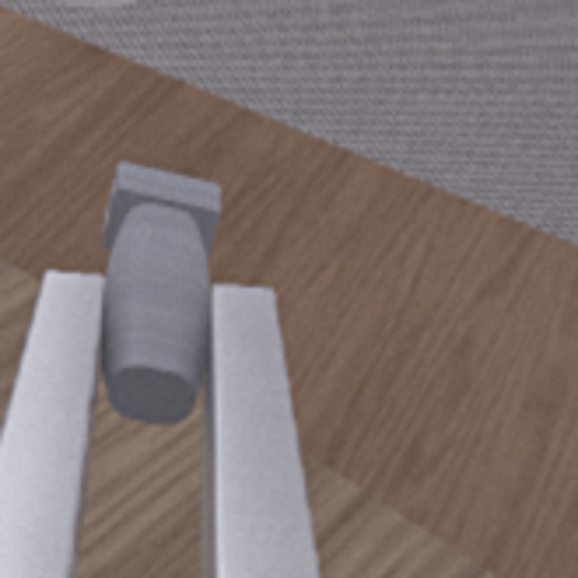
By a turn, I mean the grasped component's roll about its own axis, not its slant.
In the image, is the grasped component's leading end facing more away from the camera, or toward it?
away
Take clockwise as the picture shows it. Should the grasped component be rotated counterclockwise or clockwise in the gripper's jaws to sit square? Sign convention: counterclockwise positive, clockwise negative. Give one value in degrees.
9
